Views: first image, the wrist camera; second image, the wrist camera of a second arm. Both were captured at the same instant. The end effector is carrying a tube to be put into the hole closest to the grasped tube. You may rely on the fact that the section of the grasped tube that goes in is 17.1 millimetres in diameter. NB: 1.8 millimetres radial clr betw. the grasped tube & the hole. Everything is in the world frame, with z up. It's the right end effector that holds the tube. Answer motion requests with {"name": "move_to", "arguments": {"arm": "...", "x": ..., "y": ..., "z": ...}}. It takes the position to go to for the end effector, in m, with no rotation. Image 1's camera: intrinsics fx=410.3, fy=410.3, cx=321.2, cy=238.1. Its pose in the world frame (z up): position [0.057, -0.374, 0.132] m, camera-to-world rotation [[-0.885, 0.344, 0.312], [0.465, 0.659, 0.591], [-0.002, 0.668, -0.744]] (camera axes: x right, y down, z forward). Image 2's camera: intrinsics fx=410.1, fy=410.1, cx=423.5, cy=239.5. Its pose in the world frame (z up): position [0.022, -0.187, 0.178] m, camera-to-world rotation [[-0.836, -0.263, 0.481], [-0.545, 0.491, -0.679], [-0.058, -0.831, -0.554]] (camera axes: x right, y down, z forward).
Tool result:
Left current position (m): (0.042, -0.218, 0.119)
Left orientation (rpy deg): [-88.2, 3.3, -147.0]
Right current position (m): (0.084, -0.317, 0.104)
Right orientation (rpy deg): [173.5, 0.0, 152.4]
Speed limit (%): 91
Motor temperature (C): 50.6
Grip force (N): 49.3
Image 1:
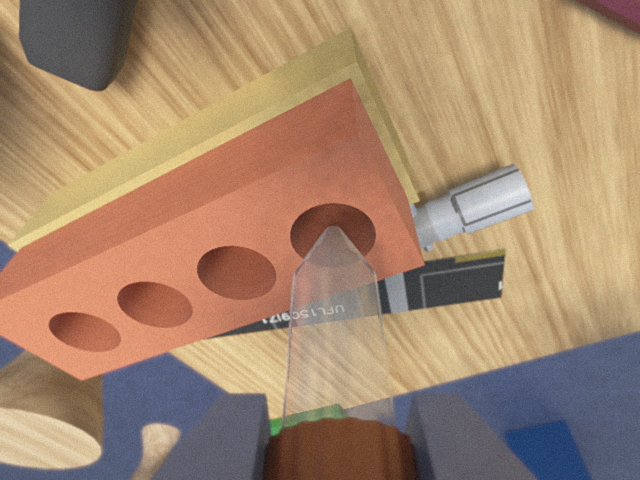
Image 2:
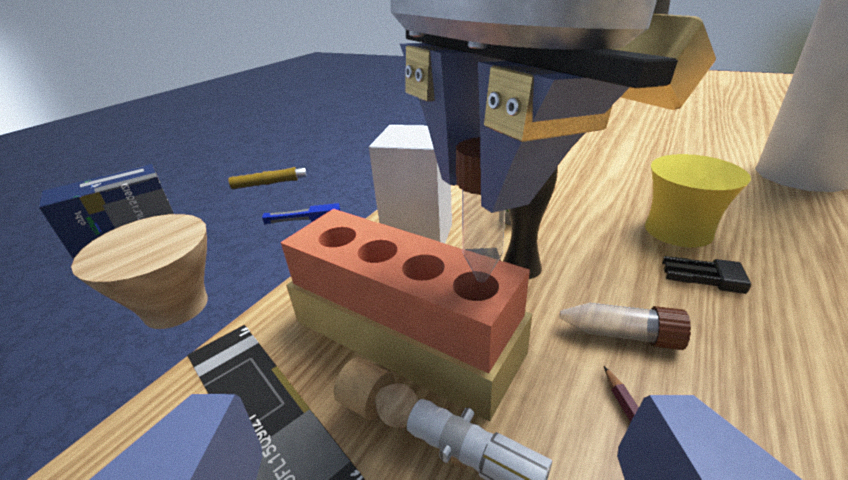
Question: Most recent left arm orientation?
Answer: [-88.2, 3.3, -147.0]

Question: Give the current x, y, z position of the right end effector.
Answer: (0.084, -0.317, 0.104)

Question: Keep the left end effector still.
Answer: {"name": "move_to", "arguments": {"arm": "left", "x": 0.042, "y": -0.218, "z": 0.119}}
